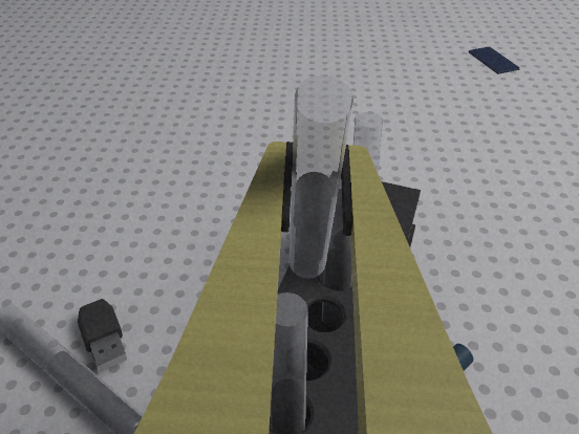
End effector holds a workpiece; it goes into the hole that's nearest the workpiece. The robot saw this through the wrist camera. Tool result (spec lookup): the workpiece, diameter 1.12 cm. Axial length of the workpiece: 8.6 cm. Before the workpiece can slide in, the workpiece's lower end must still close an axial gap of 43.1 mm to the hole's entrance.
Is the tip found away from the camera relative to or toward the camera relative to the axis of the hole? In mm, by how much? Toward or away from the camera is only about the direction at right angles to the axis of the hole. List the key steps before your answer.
Tip at (307, 261), hole at (306, 358)
Gap along the axis ≈ 43.1 mm
Pushed straight in, it lands at (305, 352)
Its miss has a component of 6.3 px away from the camera
Scale that way ≈ 2.62 px/mm
Offset = 6.3 / 2.62 = 2.4 mm
Answer: away, 2.4 mm

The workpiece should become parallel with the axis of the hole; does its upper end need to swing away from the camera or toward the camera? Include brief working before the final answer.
If it were straight, the workpiece would be seen about 44° from end-on
It's seen about 21° from end-on
Its upper end leans 44 - 21 = 23° toward the camera, so its tip points away from the camera
Answer: away

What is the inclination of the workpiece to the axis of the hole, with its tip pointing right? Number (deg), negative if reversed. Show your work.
Tip at (307, 261)
50 mm back along its center line: (315, 185)
If it were straight, that would be at (310, 124)
The difference has a component of 6.0 px right
At about 4.03 px/mm, that's 6.0 / 4.03 = 1.5 mm
Its upper end leans asin(1.5 / 50) = 2° that way, so its tip points left
Answer: -2
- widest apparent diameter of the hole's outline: 43 px
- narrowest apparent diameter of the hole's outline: 38 px
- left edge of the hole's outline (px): (285, 357)
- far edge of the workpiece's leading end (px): (307, 245)
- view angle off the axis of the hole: 36 degrees
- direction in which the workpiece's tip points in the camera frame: [0.03, 0.59, 0.81]
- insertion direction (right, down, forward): [0.02, 0.86, 0.51]
